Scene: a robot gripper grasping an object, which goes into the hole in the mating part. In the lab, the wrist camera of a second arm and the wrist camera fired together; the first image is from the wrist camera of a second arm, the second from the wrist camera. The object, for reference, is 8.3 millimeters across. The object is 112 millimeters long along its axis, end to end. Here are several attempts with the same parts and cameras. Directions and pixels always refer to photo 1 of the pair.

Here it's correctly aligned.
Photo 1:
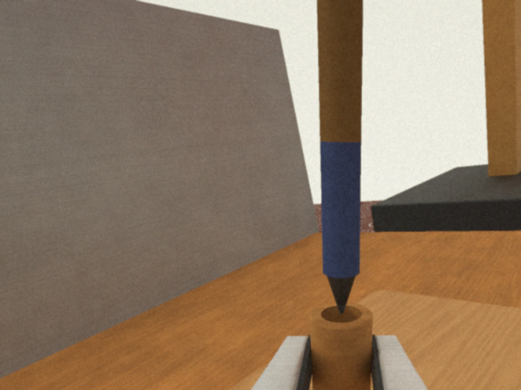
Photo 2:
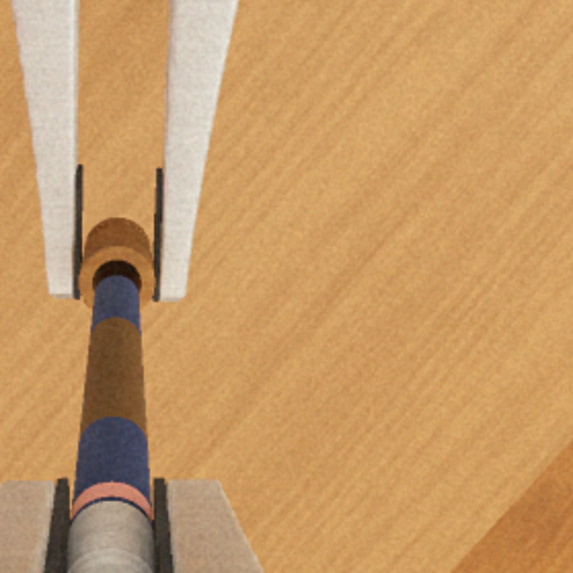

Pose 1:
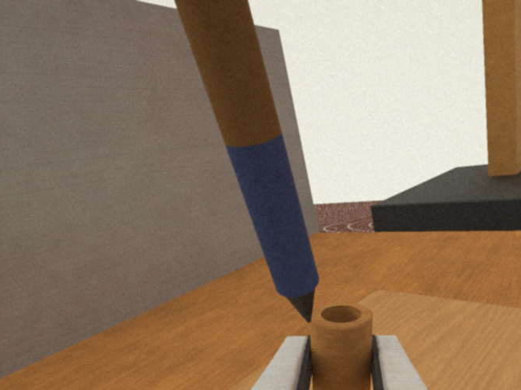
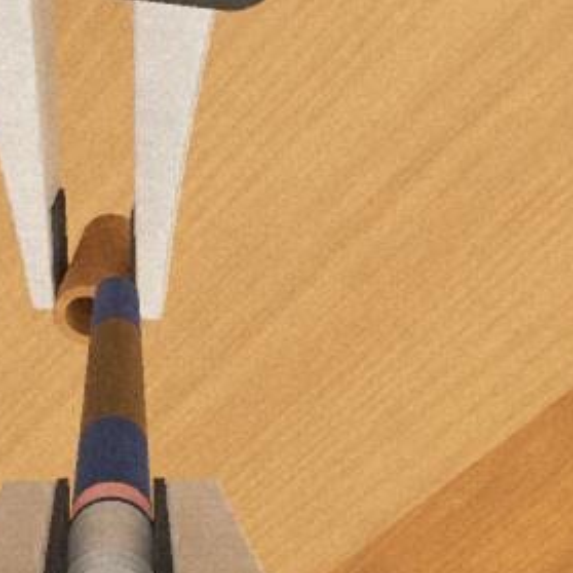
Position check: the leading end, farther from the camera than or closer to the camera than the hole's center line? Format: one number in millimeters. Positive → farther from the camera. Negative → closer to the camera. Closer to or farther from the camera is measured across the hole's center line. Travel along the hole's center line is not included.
-10.0

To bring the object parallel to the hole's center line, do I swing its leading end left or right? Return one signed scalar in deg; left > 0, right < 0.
10

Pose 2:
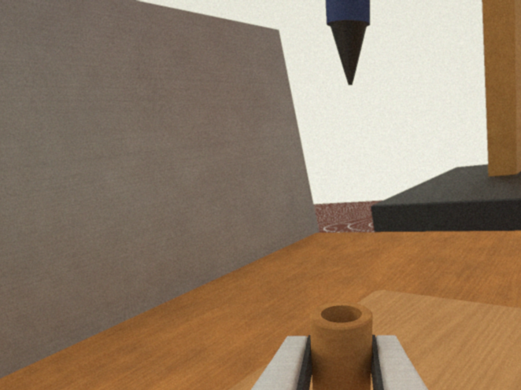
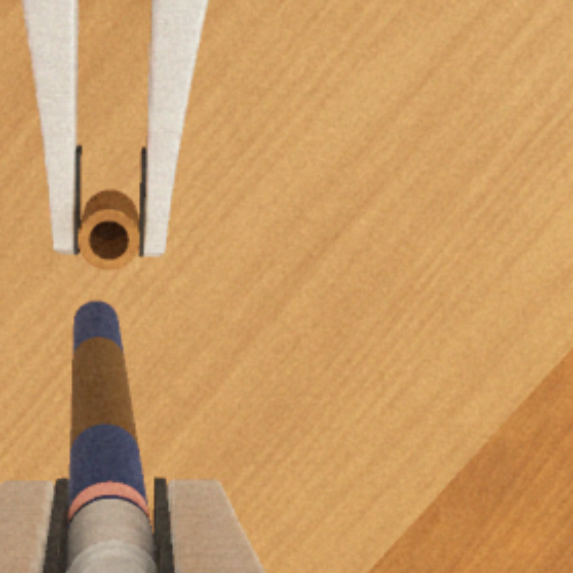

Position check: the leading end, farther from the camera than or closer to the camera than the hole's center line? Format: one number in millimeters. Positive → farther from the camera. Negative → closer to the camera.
3.8

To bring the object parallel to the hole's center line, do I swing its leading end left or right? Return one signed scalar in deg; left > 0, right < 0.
2

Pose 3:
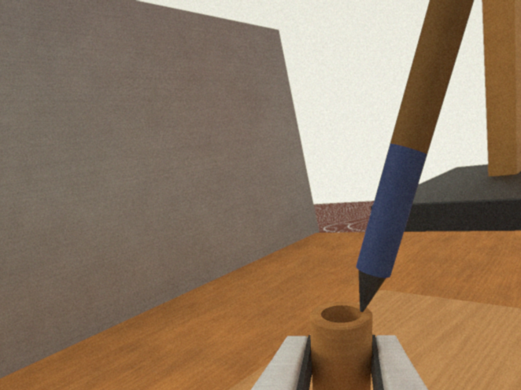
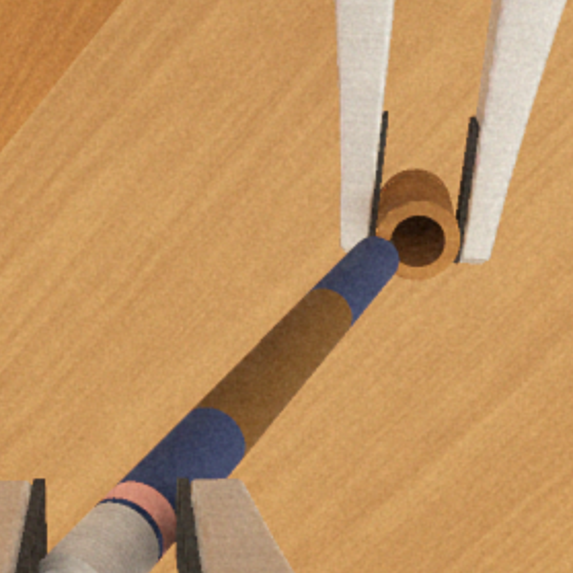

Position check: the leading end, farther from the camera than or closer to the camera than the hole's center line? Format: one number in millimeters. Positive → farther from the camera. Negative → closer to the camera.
0.6

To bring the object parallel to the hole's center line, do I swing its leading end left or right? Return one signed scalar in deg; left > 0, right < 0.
-14

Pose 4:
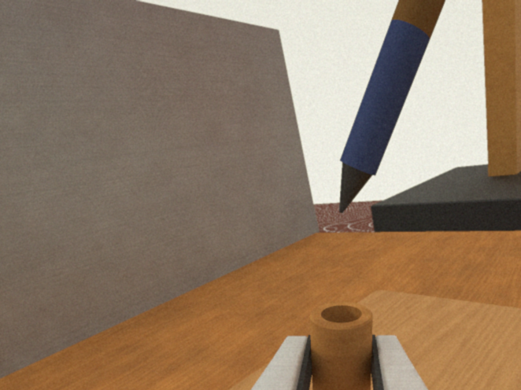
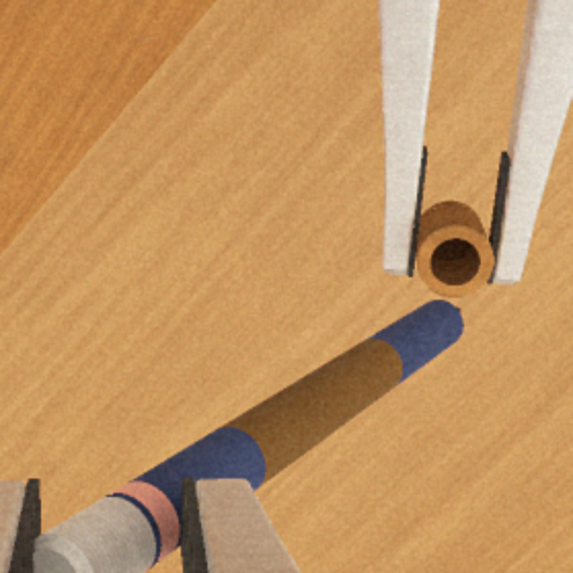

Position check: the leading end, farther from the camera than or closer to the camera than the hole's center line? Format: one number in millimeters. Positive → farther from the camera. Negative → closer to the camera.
3.6

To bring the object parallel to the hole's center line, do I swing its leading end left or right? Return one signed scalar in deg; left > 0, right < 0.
-21

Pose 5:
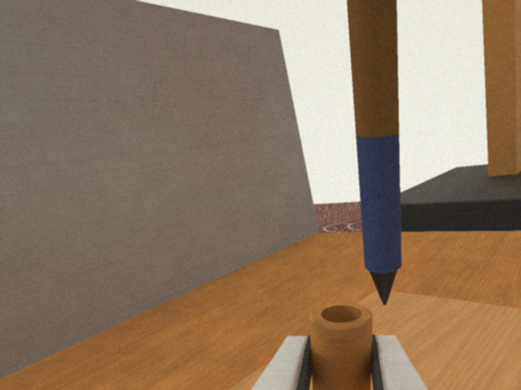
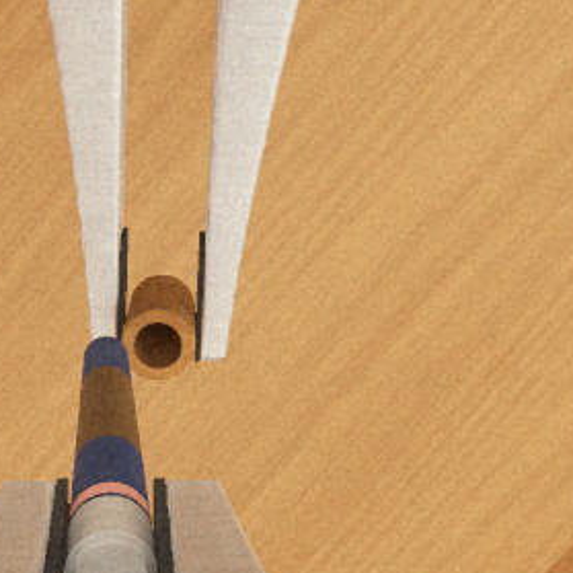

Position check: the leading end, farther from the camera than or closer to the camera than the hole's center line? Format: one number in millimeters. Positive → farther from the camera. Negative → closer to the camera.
0.7

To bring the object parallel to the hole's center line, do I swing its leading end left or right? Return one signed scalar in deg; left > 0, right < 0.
4
